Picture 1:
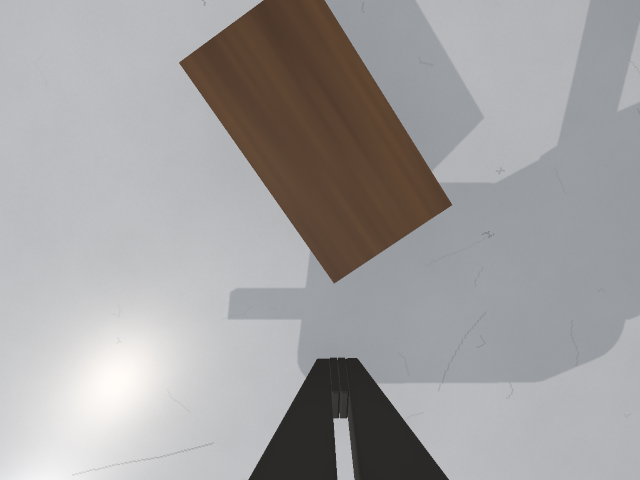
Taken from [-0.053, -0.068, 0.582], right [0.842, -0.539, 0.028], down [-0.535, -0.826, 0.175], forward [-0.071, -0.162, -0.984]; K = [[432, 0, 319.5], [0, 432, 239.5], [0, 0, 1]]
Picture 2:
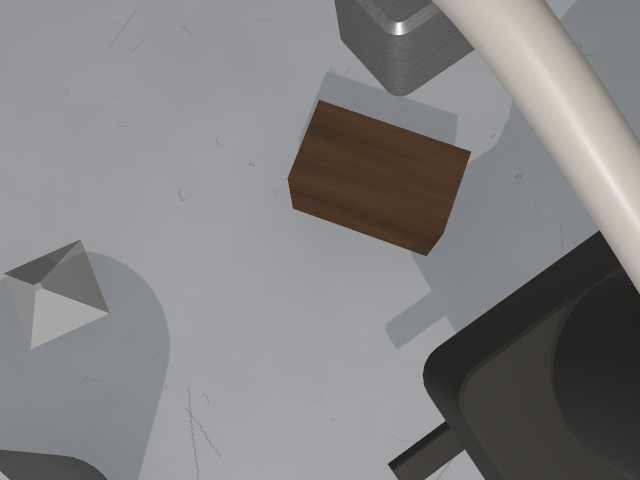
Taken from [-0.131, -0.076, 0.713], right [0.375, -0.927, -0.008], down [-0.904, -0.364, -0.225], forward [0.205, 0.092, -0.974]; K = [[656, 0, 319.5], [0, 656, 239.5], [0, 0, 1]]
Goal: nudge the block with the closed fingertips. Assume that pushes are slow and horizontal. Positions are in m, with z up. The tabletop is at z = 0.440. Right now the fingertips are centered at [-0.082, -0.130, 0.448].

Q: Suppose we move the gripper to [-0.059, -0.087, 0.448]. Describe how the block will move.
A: It slides along with almost no turn.
